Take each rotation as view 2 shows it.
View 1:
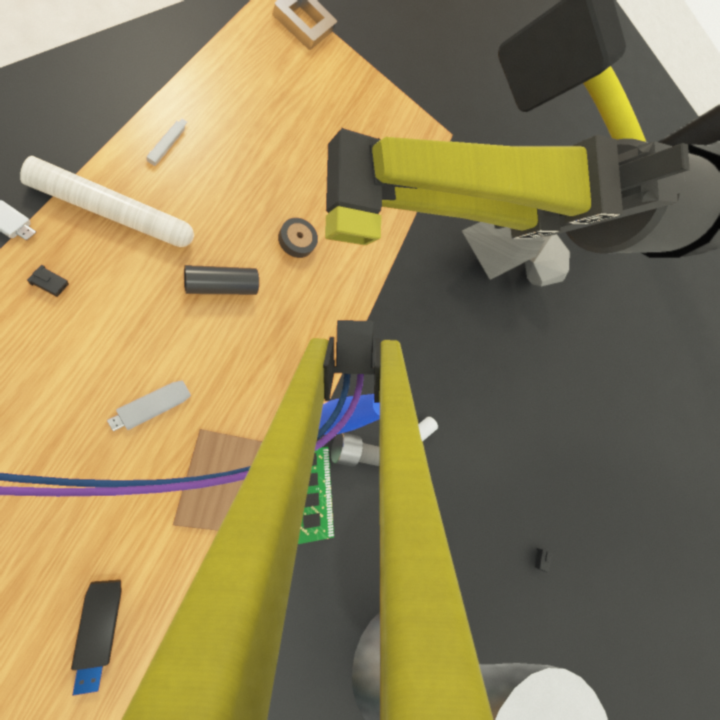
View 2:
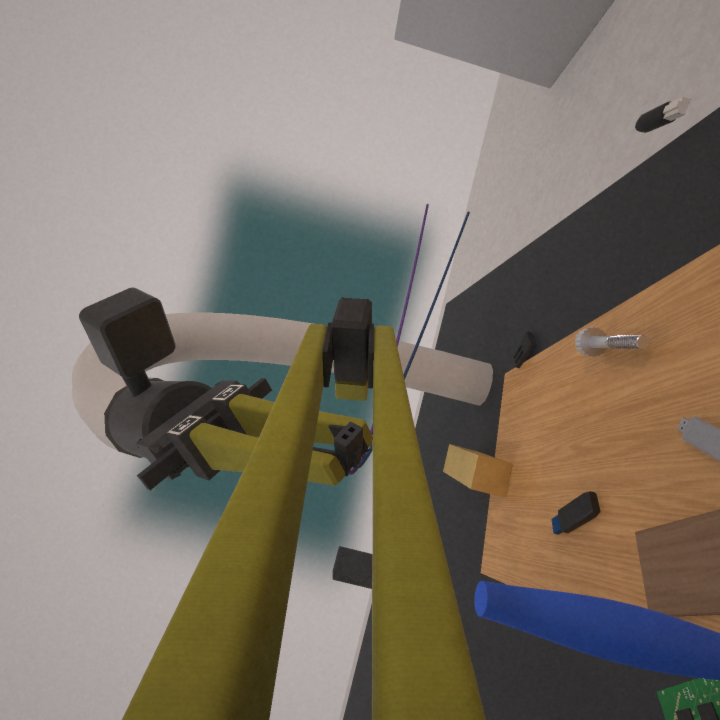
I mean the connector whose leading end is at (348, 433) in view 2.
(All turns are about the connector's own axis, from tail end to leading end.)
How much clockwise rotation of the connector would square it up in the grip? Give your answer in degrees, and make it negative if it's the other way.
0
